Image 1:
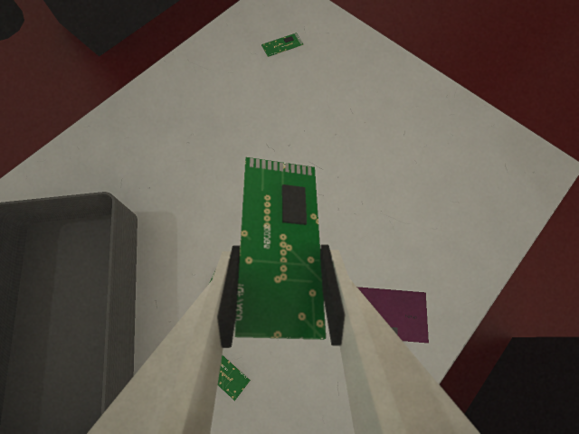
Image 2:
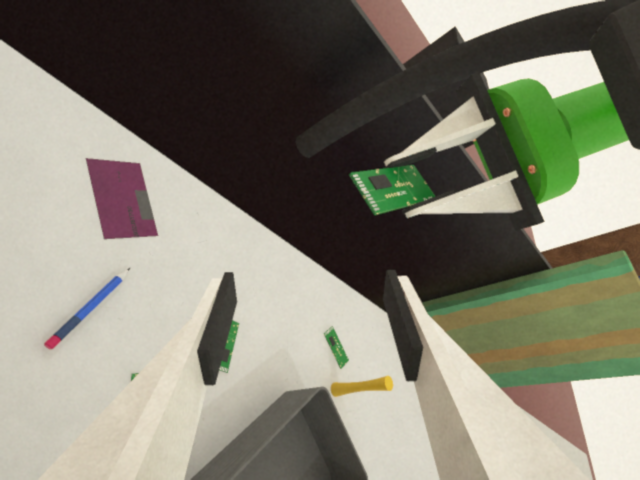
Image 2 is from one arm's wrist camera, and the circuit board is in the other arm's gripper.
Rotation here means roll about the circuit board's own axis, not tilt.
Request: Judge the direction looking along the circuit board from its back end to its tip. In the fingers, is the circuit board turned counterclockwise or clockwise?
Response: Clockwise

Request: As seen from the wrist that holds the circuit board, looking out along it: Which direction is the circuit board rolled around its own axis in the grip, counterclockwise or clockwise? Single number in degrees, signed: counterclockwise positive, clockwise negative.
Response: -13
